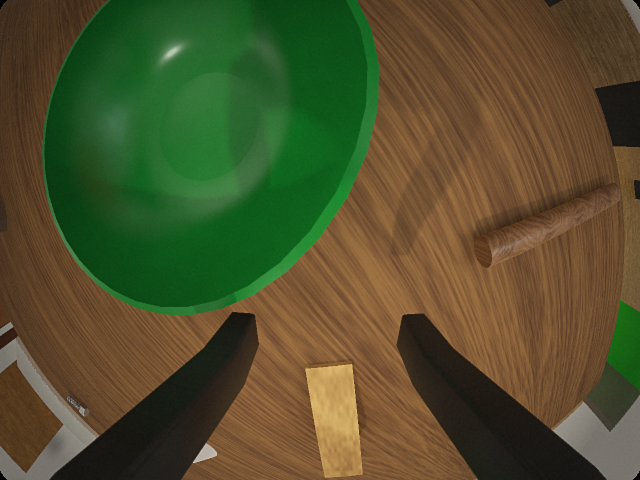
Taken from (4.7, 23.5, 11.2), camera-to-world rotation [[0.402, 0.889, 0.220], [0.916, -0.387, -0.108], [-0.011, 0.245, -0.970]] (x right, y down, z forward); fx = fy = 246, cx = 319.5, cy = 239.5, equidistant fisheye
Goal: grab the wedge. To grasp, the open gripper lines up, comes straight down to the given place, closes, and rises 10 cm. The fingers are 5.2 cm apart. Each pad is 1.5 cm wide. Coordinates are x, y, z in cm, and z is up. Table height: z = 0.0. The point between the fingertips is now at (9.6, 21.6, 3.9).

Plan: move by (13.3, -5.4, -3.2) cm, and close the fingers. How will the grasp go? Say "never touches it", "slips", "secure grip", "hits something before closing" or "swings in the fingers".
secure grip

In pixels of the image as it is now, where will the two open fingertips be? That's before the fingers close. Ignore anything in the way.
(296, 444) and (361, 443)

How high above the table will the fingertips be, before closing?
0.7 cm
